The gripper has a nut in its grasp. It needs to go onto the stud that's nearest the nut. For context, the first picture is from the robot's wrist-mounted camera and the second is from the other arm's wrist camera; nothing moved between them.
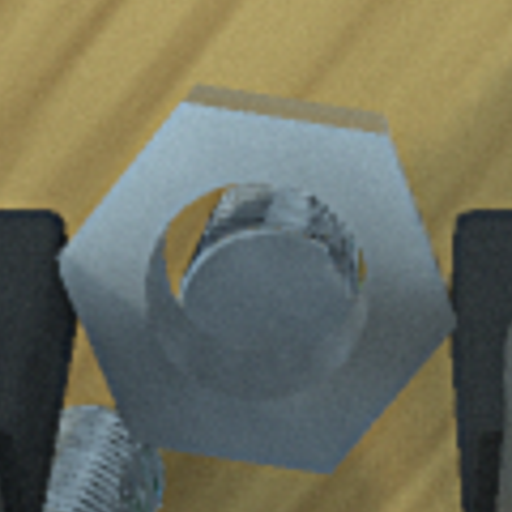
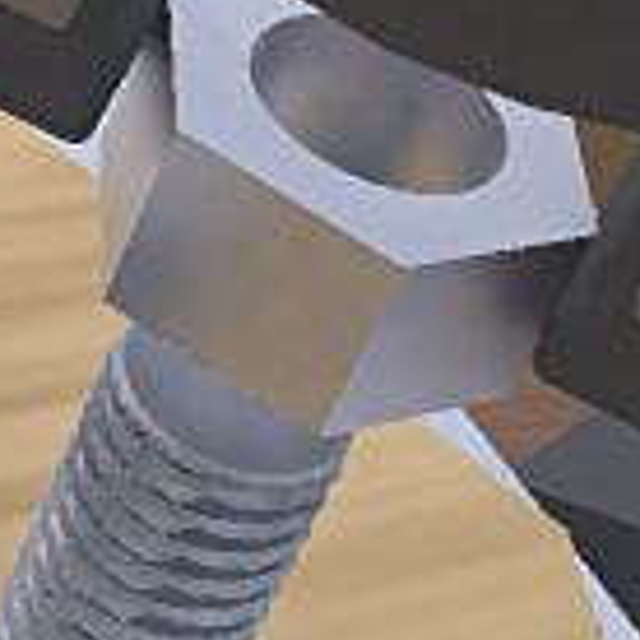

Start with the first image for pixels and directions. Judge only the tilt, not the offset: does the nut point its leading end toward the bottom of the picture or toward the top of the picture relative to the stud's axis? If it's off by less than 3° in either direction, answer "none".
none
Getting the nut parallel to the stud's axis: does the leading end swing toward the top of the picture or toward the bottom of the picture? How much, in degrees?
0°
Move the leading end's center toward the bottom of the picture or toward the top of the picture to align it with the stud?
down
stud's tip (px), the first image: (266, 319)
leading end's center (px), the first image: (266, 255)
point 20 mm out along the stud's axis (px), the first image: (253, 384)
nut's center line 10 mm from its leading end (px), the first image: (259, 282)
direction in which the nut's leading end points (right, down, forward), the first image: [0.01, -0.20, 0.98]
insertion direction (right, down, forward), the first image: [0.00, -0.20, 0.98]
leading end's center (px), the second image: (298, 270)
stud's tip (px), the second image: (237, 385)
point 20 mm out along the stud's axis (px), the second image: (357, 135)
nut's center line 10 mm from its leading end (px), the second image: (357, 147)
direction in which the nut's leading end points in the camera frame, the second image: [-0.32, 0.79, 0.52]
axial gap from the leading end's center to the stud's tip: 4.9 mm
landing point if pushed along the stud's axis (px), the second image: (271, 327)
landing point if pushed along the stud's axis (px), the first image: (268, 243)
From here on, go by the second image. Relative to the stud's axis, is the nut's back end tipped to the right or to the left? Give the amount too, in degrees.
0°
